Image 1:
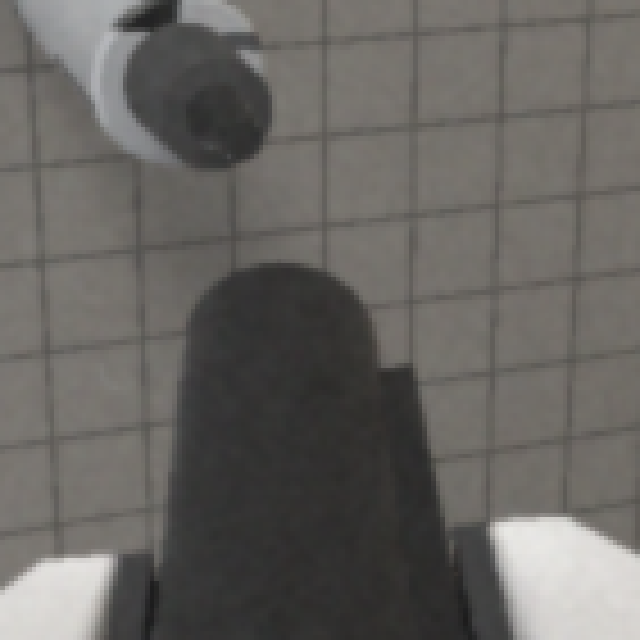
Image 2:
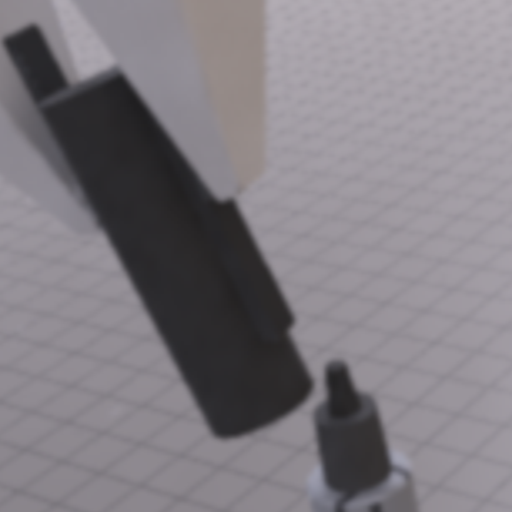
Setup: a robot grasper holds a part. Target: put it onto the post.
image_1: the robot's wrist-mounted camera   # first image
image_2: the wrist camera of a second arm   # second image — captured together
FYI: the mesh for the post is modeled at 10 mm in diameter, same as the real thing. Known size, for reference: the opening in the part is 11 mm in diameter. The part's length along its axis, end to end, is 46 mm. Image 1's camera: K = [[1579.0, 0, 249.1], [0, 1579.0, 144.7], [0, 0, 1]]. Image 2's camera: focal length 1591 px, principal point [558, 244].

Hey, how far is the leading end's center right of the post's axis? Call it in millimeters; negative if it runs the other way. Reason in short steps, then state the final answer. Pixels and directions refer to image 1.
Leading end at [279, 349], post at [243, 141]
Gap along the axis ≈ 2.4 mm
Pushed straight on, it lands at [269, 336]
Its miss has a component of 26.2 px right
Scale that way ≈ 13.04 px/mm
Offset = 26.2 / 13.04 = 2.0 mm
Answer: +2.0

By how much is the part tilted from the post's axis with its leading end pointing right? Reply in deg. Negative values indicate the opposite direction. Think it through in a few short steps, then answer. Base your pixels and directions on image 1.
Leading end at [279, 349]
30 mm back along its center line: [286, 597]
If it were straight, that would be at [443, 562]
The difference has a component of 150.2 px left
At about 16.88 px/mm, that's 150.2 / 16.88 = 8.9 mm
Its back end leans asin(8.9 / 30) = 17° that way, so its leading end points right
Answer: +17

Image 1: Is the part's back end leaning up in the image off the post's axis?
no

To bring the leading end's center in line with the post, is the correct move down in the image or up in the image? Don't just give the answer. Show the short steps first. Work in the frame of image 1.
Leading end at [279, 349], post at [243, 141]
Gap along the axis ≈ 2.4 mm
Pushed straight on, it lands at [269, 336]
Its miss has a component of 198.3 px down in the image
Scale that way ≈ 12.72 px/mm
Offset = 198.3 / 12.72 = 15.6 mm
Answer: up
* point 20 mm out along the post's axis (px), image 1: [339, 233]
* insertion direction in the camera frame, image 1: [-0.29, -0.28, 0.91]
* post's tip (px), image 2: [335, 364]
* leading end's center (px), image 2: [264, 409]
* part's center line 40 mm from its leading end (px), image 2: [117, 128]
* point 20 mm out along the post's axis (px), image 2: [307, 232]
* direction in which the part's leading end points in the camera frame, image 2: [0.39, 0.88, 0.29]
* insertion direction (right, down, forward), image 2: [0.12, 0.89, 0.43]
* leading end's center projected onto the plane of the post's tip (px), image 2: [268, 425]

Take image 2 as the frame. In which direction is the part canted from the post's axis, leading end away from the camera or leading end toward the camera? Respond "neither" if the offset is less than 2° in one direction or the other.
toward

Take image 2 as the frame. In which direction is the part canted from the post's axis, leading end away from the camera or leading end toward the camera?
toward
